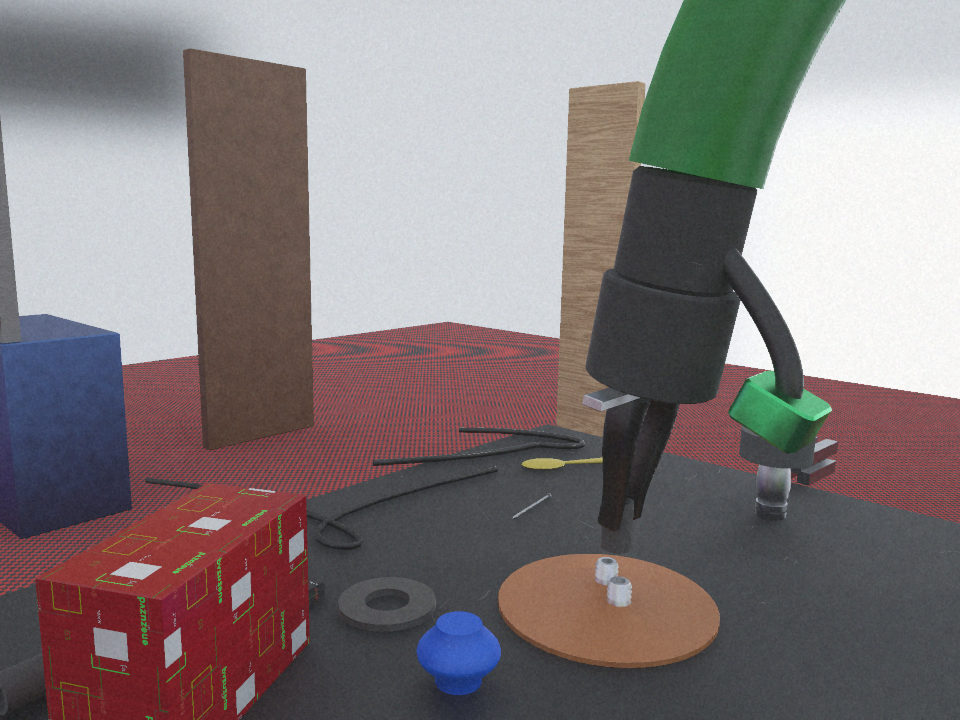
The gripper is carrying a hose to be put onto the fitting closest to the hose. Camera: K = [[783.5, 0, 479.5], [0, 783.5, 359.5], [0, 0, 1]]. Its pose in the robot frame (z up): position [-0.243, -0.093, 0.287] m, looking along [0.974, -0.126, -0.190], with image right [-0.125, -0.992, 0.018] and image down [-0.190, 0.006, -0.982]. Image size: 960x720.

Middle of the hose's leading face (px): (615, 547)
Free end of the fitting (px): (607, 560)
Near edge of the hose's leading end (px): (615, 553)
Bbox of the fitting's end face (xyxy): [598, 556, 616, 564]
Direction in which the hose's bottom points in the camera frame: [-0.03, 0.99, 0.17]
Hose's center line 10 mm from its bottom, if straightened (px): (616, 533)
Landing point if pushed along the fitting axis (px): (615, 559)
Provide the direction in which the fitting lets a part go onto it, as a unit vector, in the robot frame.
[0.00, 0.00, -1.00]
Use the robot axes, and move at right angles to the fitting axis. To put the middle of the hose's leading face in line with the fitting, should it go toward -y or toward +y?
+y
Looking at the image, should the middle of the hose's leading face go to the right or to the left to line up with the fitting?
Left
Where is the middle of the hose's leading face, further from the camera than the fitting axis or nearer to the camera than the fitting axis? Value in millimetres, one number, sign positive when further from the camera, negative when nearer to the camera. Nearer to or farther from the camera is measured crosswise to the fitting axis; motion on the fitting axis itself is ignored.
3.5
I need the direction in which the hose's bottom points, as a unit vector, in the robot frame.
[-0.02, 0.01, -1.00]
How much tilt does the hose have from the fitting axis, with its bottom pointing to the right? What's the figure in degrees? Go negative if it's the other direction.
0
